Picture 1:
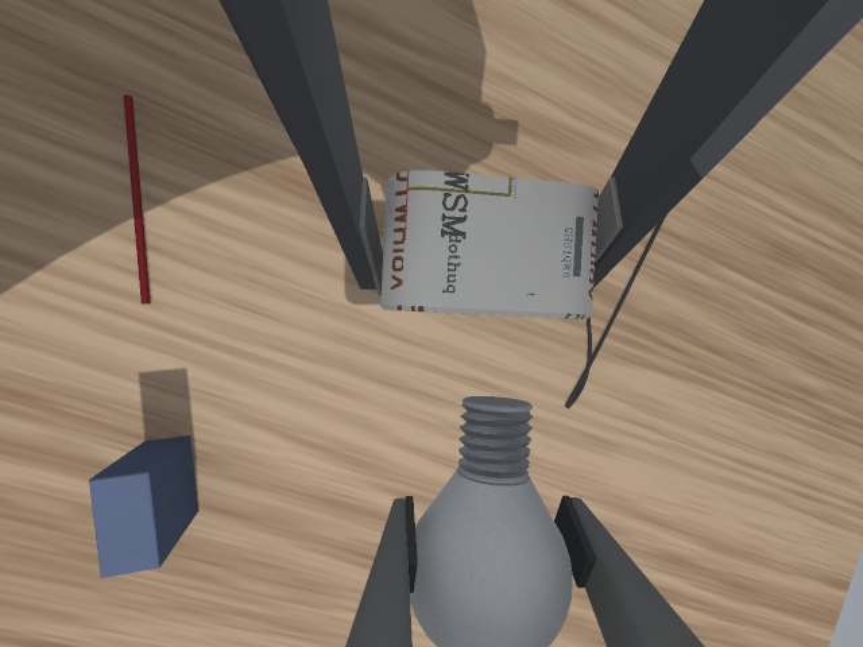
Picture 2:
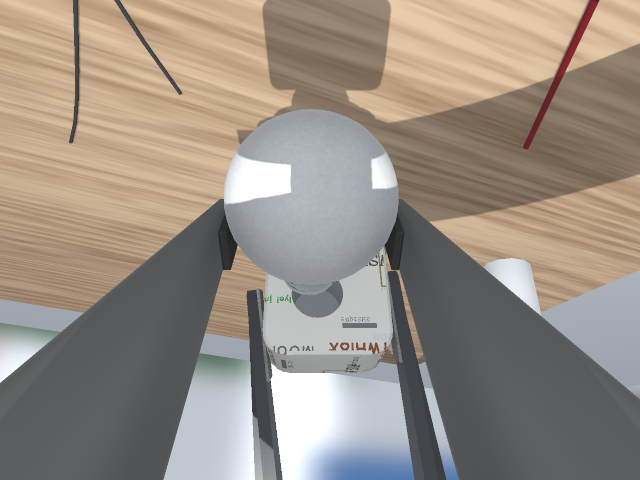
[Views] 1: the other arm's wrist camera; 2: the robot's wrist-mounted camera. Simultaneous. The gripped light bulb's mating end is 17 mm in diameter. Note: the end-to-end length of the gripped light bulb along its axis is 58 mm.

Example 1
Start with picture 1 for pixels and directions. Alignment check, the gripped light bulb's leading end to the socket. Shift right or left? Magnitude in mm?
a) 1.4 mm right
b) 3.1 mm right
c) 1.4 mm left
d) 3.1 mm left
d
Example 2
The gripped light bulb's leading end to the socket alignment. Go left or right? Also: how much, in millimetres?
left, 3.1 mm
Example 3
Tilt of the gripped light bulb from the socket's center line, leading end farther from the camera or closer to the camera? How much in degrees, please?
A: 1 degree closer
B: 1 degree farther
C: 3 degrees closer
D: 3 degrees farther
D
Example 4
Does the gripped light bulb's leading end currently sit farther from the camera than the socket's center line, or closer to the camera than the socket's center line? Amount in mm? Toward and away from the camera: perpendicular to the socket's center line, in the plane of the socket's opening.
closer, 0.4 mm
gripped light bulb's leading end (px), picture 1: (497, 401)
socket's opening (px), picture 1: (488, 315)
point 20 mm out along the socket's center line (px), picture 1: (484, 399)
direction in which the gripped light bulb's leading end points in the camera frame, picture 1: [0.06, -1.00, 0.02]
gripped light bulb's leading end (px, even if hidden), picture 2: (308, 270)
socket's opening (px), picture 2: (317, 293)
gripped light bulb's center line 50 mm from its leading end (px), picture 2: (312, 168)
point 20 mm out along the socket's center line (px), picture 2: (318, 267)
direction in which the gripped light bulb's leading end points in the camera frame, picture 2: [-0.03, 0.48, 0.88]
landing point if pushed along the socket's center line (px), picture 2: (309, 296)
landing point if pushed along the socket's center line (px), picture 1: (501, 315)
